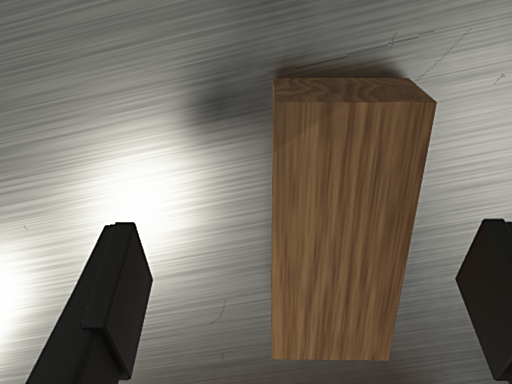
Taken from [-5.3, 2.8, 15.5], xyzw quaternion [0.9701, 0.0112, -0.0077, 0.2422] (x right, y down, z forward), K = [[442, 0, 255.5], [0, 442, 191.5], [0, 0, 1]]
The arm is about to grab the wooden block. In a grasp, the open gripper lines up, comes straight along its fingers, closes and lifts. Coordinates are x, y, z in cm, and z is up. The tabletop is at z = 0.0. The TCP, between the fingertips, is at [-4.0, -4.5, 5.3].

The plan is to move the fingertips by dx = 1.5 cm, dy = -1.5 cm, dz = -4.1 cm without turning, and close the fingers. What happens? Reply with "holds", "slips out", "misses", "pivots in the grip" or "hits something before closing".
holds

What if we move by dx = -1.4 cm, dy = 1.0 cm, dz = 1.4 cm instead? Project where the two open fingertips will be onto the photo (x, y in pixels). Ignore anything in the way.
[72, 251] and [443, 249]

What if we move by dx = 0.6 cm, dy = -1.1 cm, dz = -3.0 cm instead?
[186, 229] and [442, 227]

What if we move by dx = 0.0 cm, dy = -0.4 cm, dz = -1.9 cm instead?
[160, 228] and [439, 226]

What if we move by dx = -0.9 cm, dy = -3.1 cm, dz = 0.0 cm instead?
[127, 331] and [414, 331]

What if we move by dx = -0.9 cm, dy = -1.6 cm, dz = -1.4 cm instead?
[134, 266] and [410, 265]
